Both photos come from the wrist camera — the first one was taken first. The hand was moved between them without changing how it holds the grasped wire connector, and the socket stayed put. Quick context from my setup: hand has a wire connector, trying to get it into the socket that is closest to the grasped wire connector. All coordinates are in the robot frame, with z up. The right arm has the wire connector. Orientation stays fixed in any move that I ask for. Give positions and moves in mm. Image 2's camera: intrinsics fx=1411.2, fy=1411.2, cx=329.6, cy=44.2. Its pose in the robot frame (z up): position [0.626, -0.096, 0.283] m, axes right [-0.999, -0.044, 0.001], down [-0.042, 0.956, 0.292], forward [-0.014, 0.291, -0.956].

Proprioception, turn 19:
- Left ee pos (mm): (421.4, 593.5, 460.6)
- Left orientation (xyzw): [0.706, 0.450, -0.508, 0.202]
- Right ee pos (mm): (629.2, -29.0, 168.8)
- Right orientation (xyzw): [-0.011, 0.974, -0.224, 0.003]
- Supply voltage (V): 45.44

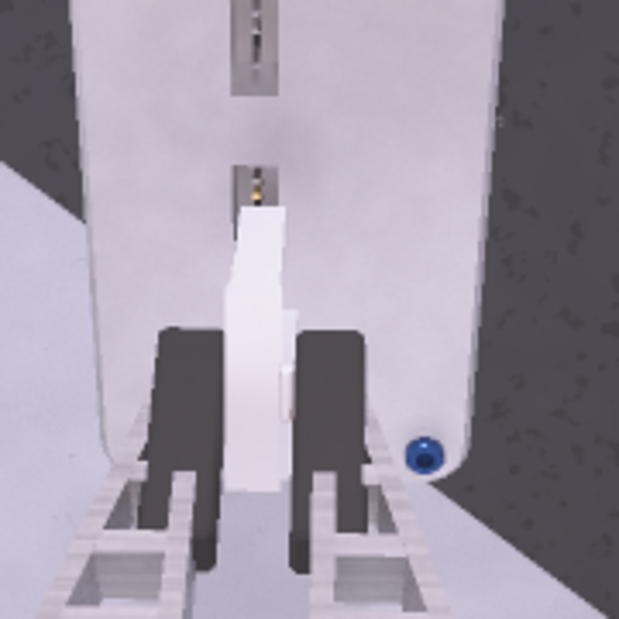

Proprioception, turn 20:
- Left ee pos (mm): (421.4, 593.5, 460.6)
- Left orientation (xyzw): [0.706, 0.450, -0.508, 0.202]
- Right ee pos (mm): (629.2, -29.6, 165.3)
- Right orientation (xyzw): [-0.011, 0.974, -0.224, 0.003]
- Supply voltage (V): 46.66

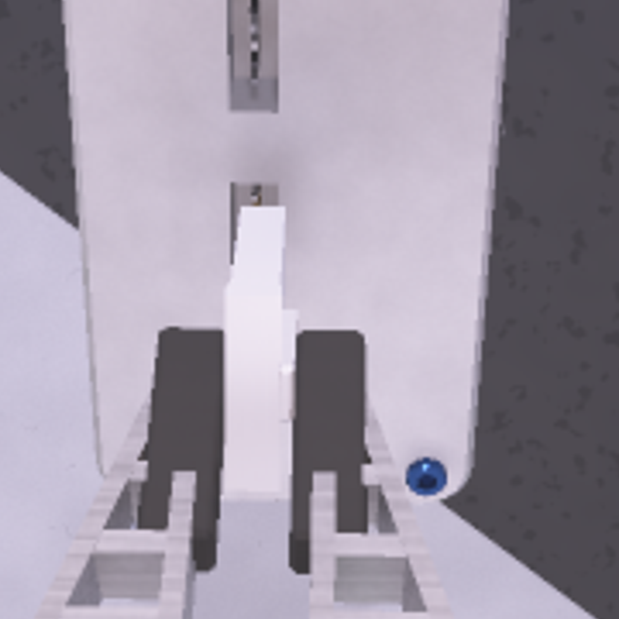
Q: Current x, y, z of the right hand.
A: (629.2, -29.6, 165.3)
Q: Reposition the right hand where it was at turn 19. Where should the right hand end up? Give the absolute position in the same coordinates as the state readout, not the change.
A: (629.2, -29.0, 168.8)
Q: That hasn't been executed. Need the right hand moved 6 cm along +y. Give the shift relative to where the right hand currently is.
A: (0.0, 60.0, 0.0)
